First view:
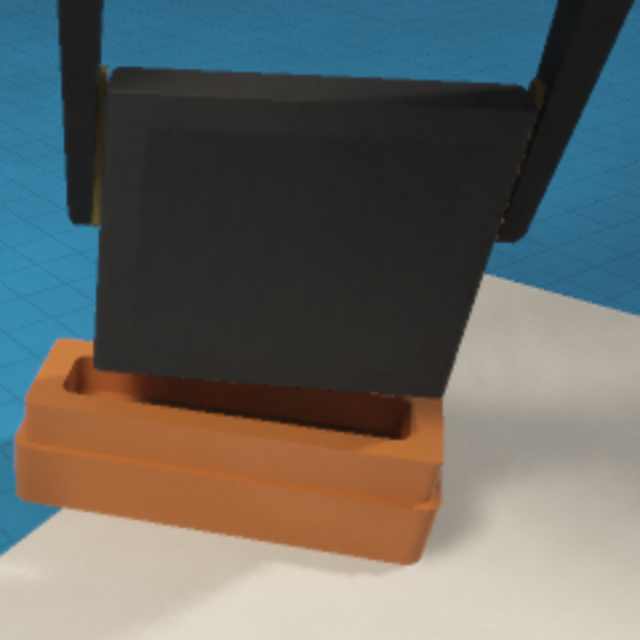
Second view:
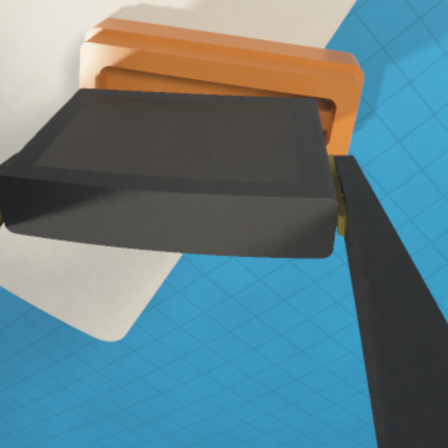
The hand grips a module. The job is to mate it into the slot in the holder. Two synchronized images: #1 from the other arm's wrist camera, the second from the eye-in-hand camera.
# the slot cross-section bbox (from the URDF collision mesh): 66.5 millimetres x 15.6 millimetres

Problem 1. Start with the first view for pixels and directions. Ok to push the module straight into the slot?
Not yet. Turn the module 6° clockwise, as seen from its tail end. Move the module 4.7 mm left. Then push it straight in.

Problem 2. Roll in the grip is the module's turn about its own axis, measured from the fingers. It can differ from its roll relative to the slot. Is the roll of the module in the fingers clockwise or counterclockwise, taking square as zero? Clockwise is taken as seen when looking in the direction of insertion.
Clockwise
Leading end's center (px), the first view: (264, 366)
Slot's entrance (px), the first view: (234, 395)
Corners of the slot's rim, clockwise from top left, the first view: (78, 353), (411, 399), (410, 442), (59, 391)
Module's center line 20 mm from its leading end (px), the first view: (283, 263)
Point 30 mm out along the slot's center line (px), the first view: (259, 242)
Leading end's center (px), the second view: (193, 117)
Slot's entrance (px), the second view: (214, 108)
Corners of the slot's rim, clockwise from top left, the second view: (99, 64), (338, 99), (327, 150), (97, 115)
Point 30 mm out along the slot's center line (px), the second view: (199, 160)
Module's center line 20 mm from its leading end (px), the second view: (180, 152)
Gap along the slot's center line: 6.6 mm
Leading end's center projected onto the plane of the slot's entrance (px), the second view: (197, 107)
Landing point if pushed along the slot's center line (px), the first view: (258, 397)

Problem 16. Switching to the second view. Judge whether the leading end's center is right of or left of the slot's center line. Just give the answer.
Left

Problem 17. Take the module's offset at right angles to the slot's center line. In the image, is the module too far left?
Yes
